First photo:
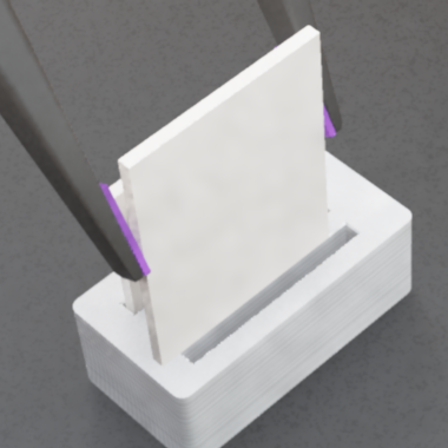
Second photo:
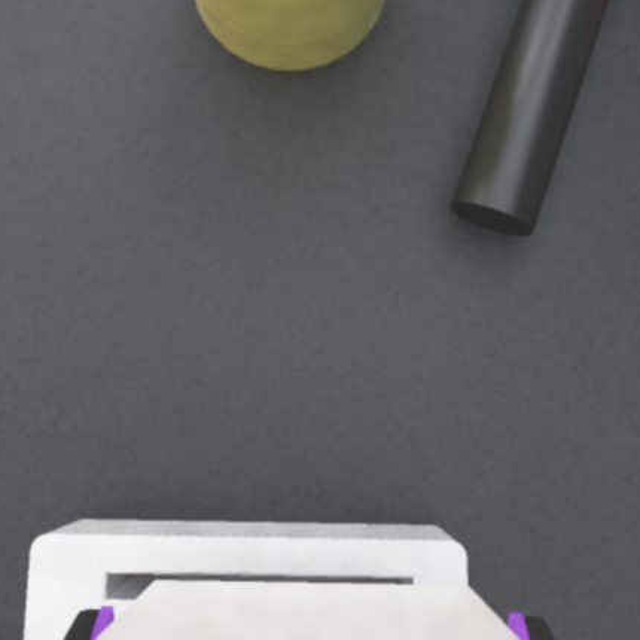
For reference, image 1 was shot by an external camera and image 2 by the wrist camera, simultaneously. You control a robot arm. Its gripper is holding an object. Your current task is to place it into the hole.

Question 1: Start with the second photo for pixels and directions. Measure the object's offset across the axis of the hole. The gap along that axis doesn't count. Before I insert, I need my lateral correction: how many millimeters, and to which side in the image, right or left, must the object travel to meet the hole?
10.3 mm, left
